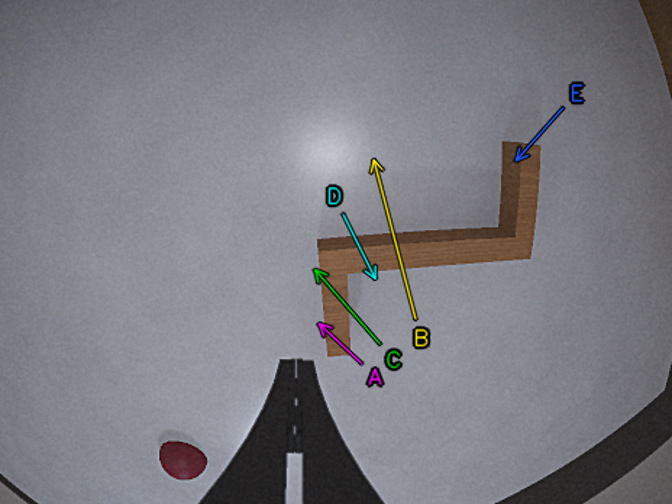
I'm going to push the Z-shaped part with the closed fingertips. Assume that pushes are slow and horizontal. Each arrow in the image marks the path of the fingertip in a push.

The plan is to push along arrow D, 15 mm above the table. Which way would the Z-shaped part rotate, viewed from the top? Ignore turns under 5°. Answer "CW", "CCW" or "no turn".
CCW
